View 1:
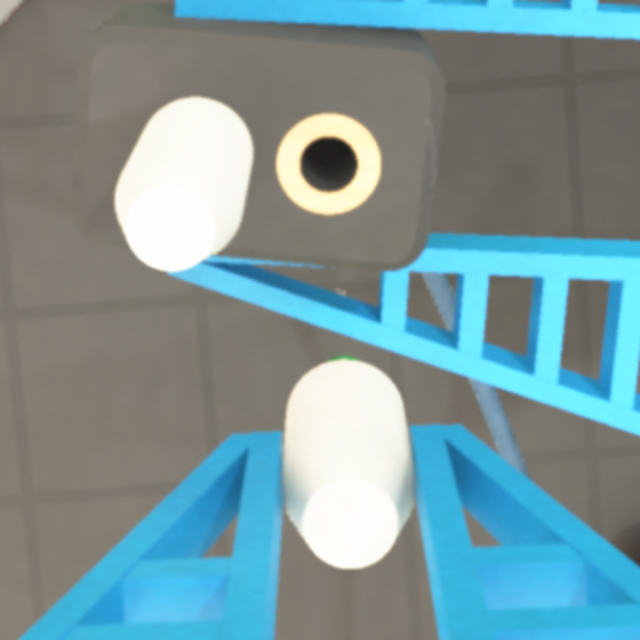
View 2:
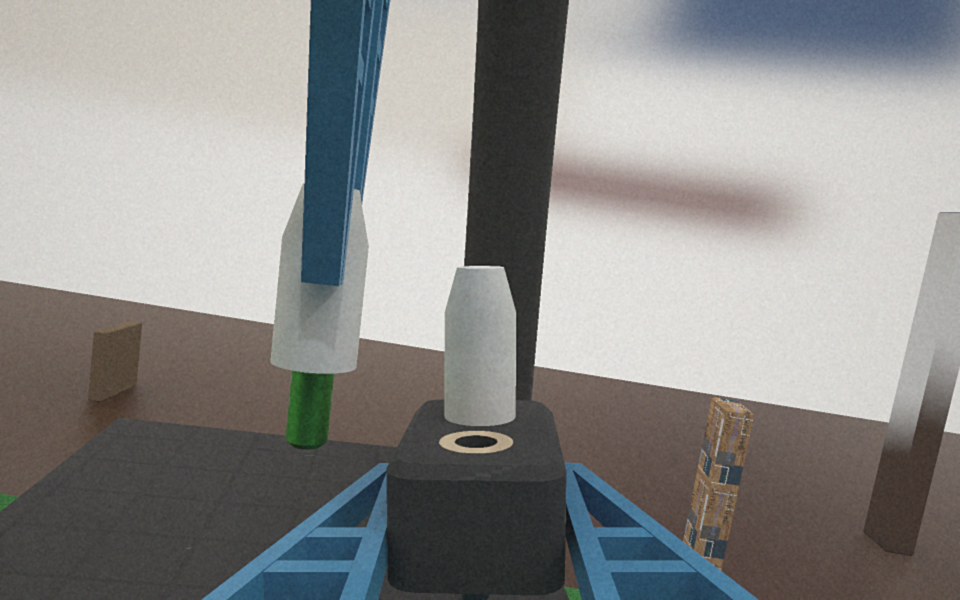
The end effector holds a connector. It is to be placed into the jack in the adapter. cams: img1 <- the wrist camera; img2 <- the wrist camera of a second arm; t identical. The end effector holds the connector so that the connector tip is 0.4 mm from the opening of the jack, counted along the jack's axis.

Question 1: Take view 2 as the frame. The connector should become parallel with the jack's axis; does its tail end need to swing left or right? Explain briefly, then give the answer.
Leading end at x=306, y=445
20 mm back along its center line: x=320, y=296
If it were straight, that would be at x=302, y=295
The difference has a component of 18.3 px right
At about 7.84 px/mm, that's 18.3 / 7.84 = 2.3 mm
Its tail end leans asin(2.3 / 20) = 7° that way, so its leading end points left
Answer: Left
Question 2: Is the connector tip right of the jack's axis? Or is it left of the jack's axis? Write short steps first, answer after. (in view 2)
Leading end at x=306, y=445, jack at x=476, y=441
Gap along the axis ≈ 0.4 mm
Pushed straight in, it lands at x=306, y=447
Its miss has a component of 170.1 px left
Scale that way ≈ 7.46 px/mm
Offset = 170.1 / 7.46 = 22.8 mm
Answer: Left
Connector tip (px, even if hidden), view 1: x=343, y=379
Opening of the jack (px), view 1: x=328, y=164
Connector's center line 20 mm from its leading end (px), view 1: x=347, y=453
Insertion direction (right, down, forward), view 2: [0.00, 1.00, 0.10]
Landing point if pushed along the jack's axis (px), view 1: x=343, y=377
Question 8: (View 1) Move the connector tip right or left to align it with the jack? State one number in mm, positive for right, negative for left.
-0.8
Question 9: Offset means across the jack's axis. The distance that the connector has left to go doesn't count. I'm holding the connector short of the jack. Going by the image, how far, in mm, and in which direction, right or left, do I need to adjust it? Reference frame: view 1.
0.8 mm, left
